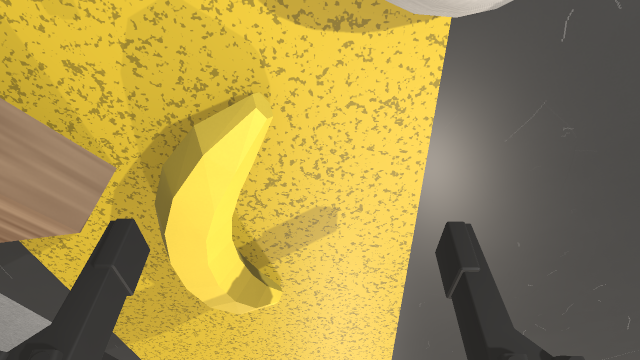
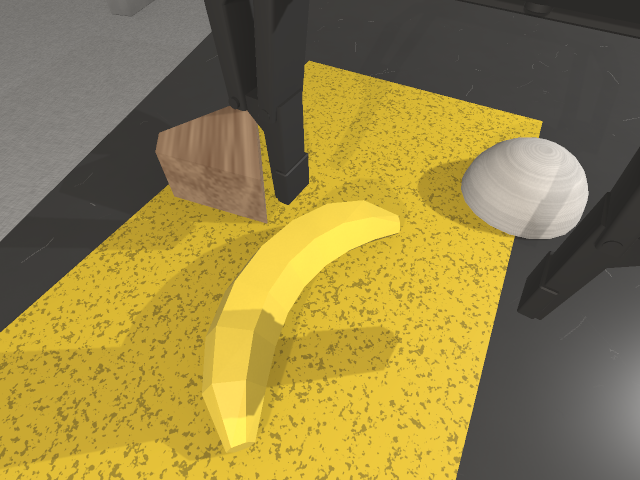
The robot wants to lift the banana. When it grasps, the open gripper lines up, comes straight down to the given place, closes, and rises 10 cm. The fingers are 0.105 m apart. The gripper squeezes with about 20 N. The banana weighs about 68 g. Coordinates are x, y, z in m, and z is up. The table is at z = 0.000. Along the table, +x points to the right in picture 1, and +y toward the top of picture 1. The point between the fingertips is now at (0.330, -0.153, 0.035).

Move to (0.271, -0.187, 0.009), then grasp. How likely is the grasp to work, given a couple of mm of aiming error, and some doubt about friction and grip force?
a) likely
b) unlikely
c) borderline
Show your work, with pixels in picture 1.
Open fingertips: (58, 234) and (283, 235)
Their height above the table: 0.009 m
Way in: clear.
The fingers overlap it by 0.018 m from their tips.
Width at the pads: 0.032 m
Once gripped, the pads press on it head-on.
Weight: about 68 g
Center of mass: (214, 237), 0.007 m horizontally from the middle of where it's gripped
The pads can hold that.
Answer: a

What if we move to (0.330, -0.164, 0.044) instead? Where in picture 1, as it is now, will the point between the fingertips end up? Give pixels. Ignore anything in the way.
(291, 273)

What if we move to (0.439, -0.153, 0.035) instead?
(599, 237)
